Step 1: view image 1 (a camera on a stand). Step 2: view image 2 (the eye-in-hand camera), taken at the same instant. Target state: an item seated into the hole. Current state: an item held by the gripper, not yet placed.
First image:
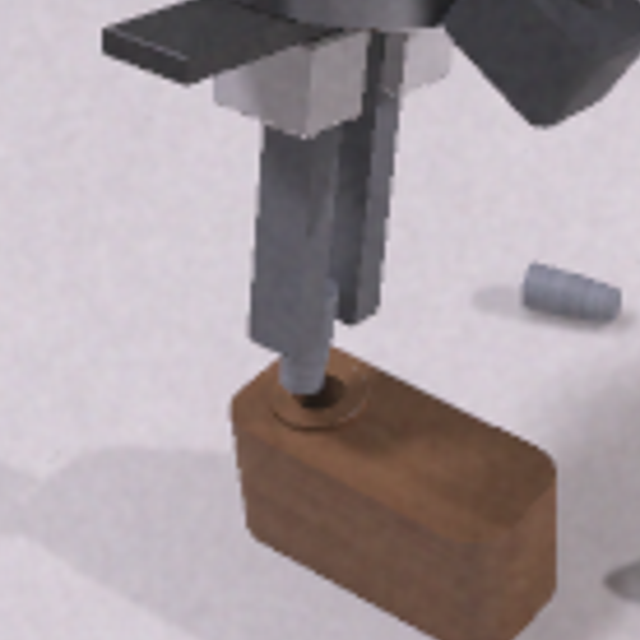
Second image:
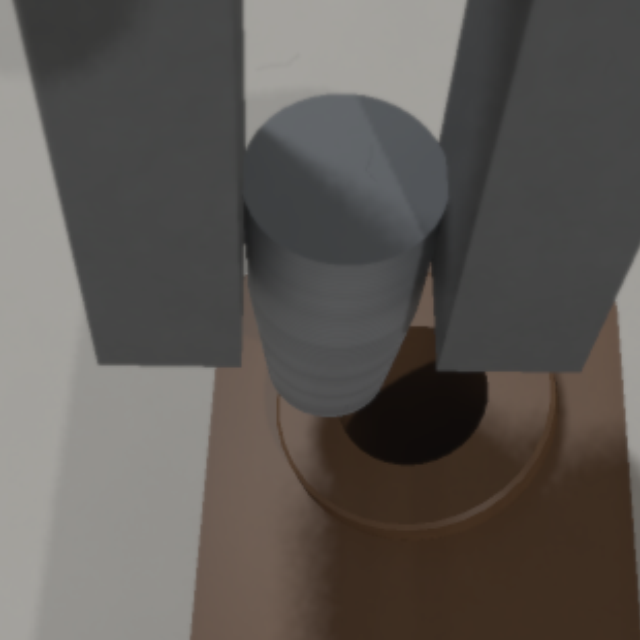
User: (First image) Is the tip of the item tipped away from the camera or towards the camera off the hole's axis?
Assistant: Towards
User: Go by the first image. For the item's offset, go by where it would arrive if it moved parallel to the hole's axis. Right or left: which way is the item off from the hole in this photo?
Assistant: It's off to the left.
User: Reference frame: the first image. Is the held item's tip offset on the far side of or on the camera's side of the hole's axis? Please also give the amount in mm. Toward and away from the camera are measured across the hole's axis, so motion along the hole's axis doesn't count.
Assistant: Camera's side, 4 mm
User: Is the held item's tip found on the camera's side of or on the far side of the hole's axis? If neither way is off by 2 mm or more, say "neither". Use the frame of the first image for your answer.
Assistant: Camera's side
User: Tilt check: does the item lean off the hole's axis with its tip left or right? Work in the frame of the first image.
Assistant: Left
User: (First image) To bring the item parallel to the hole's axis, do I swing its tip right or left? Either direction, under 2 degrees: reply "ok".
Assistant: Right
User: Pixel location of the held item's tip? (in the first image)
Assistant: (301, 384)
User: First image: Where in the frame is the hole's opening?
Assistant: (319, 391)
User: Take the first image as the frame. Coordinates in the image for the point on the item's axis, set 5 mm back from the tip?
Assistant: (303, 366)
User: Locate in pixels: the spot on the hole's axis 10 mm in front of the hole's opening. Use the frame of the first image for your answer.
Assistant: (315, 361)
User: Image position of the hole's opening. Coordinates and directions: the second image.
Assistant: (411, 393)
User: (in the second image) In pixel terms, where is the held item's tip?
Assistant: (327, 362)
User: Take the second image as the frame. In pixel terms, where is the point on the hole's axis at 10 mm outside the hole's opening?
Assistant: (390, 340)
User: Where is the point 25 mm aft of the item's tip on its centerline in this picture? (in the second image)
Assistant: (343, 190)
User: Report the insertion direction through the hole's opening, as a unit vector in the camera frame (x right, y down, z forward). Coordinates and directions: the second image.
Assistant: [0.25, 0.49, 0.84]
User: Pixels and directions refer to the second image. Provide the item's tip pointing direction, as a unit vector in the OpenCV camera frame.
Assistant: [-0.01, 0.50, 0.86]
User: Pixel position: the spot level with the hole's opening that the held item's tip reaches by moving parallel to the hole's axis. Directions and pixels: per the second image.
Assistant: (344, 398)
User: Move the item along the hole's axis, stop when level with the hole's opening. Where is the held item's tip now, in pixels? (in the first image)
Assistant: (303, 405)
